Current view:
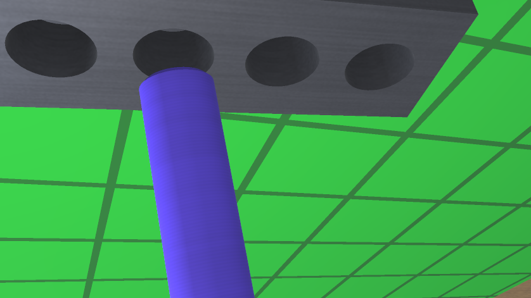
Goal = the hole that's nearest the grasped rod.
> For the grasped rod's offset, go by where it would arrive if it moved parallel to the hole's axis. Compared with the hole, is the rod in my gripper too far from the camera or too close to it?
It's too close to the camera.
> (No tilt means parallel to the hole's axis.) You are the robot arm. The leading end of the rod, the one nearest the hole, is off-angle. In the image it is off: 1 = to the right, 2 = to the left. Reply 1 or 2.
2
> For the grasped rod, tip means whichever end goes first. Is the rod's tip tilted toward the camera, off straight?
Yes.
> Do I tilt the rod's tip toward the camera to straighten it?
No.
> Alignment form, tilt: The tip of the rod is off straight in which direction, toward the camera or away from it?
The tip is off straight by 14° toward the camera.
